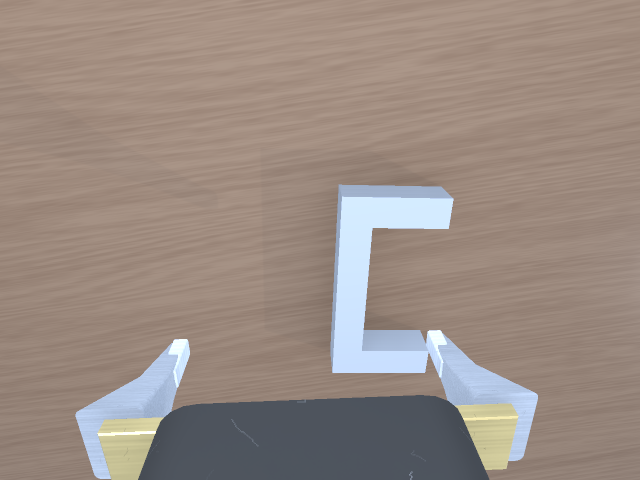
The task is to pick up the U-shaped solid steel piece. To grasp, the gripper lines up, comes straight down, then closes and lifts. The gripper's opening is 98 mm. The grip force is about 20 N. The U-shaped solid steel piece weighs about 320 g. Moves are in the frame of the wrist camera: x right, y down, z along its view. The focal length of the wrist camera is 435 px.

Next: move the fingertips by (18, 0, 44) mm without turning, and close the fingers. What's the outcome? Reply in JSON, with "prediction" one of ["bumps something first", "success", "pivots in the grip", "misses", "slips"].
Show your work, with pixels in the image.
Open fingertips: (249, 324) and (439, 317)
Their height above the table: 8 mm
Way in: clear.
The fingers overlap it by 10 mm from their tips.
Width at the pads: 14 mm
Once gripped, the pads press on it head-on.
Weight: about 320 g
Center of mass: (370, 284), 25 mm horizontally from the middle of where it's gripped
The pads can hold that.
Answer: {"prediction": "success"}

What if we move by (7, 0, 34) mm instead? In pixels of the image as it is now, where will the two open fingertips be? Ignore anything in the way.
(225, 328) and (424, 322)
